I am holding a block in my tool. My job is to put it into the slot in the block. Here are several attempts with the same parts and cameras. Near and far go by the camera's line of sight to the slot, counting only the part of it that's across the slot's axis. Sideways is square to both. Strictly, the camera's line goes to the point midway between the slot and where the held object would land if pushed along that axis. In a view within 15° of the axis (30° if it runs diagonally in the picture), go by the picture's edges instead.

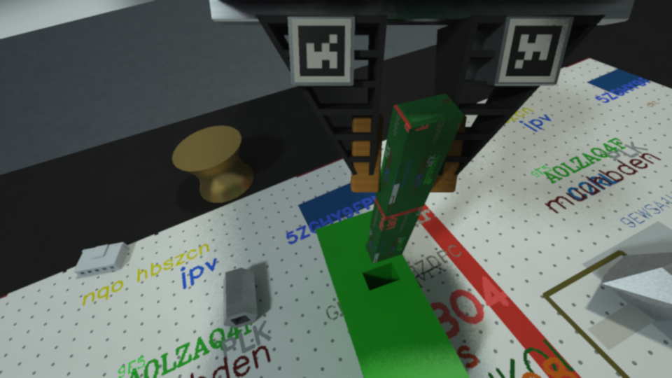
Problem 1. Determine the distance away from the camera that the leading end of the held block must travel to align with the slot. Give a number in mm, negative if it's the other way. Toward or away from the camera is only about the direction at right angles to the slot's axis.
-6

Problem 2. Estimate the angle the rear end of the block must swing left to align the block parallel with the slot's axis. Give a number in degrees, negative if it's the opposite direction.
+8

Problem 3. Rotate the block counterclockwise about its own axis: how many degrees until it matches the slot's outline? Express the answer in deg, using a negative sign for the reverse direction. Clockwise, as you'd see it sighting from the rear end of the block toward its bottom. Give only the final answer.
-1
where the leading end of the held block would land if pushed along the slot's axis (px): (384, 266)
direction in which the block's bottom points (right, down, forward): [0.00, 0.57, 0.82]

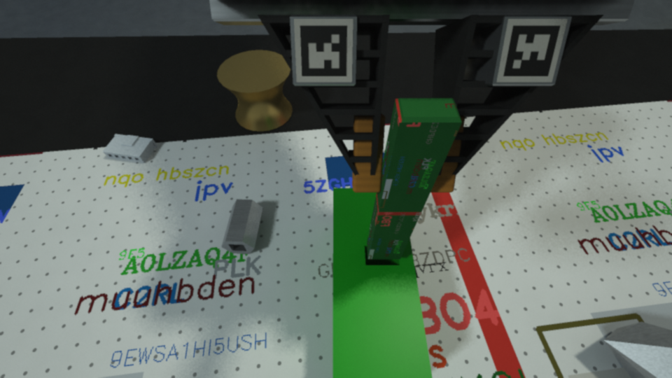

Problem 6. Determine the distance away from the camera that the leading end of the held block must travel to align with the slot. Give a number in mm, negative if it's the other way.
0

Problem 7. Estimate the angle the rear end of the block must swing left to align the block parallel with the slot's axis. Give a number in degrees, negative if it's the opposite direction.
0

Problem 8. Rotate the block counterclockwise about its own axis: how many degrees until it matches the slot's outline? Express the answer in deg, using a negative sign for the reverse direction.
0
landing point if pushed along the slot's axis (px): (381, 255)
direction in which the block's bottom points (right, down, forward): [0.00, 0.57, 0.82]

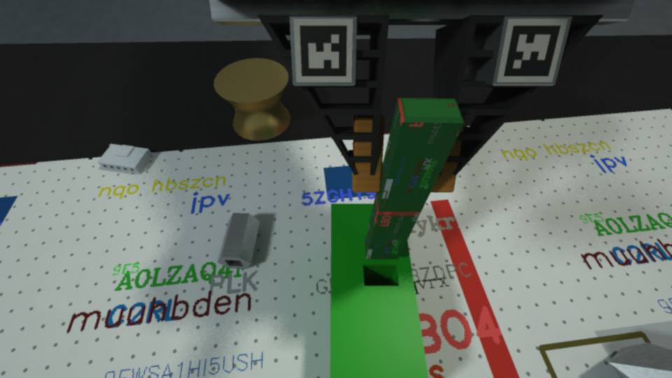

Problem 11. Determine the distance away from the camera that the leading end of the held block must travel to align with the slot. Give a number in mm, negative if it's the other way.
-9

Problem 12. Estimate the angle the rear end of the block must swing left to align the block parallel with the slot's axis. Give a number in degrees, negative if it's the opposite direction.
+1

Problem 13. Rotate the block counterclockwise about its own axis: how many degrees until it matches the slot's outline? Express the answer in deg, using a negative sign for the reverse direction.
0
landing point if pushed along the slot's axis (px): (379, 256)
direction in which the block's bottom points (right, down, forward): [-0.02, 0.57, 0.82]
